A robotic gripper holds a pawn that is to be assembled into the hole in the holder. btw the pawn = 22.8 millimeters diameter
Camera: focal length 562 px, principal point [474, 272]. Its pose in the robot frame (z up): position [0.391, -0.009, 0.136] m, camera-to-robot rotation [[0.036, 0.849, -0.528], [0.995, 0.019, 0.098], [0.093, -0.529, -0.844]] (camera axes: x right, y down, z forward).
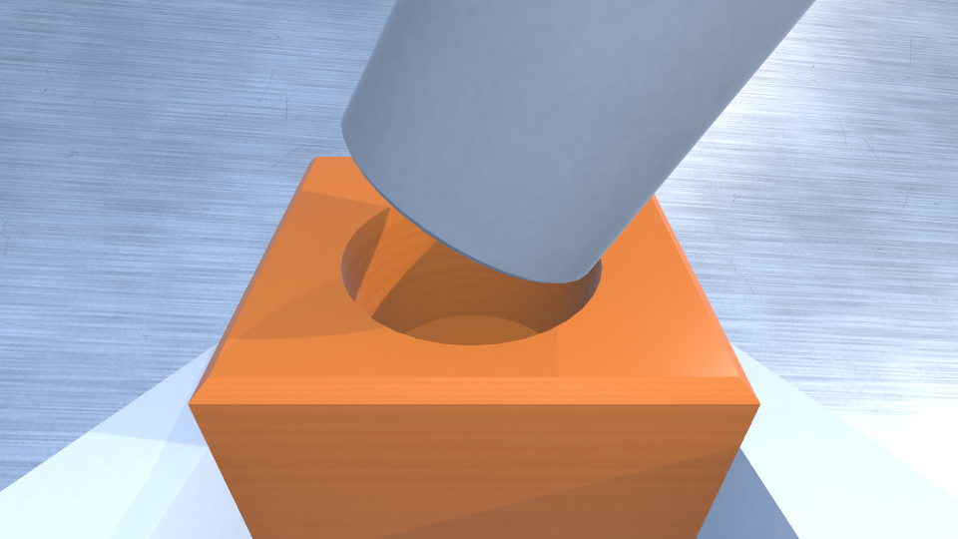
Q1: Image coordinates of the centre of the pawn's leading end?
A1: [472, 188]

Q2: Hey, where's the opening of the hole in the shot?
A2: [471, 253]

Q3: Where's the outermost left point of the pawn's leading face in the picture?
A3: [347, 121]

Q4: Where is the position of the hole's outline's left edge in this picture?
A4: [343, 254]

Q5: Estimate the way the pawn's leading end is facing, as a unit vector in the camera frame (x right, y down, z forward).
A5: [-0.50, 0.72, 0.48]

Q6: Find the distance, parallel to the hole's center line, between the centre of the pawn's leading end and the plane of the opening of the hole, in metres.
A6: 0.0096 m

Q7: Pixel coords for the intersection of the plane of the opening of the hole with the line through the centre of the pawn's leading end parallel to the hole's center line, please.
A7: [472, 281]

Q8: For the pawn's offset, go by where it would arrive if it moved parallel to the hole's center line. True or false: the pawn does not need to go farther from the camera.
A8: False

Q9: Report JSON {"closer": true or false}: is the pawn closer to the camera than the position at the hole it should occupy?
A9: {"closer": true}

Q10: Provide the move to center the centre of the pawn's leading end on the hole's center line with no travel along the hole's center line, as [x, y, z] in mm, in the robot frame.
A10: [-4.0, 0.2, -1.5]

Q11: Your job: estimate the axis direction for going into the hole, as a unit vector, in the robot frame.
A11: [0.35, 0.08, -0.93]

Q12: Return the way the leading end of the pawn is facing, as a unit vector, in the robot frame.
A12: [0.34, -0.44, -0.83]

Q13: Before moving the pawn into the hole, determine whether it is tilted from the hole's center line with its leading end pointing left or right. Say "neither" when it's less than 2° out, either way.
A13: Left

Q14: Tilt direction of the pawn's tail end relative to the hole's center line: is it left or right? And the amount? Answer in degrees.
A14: Right, 30°

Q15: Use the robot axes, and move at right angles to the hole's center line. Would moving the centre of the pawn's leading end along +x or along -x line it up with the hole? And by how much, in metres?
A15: -x, 0.0040 m

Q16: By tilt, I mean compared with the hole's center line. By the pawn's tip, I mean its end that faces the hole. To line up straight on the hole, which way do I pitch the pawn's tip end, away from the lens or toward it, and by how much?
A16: Away from the lens, 4°

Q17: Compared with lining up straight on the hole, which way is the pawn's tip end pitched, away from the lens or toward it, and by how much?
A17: Toward the lens, 4°
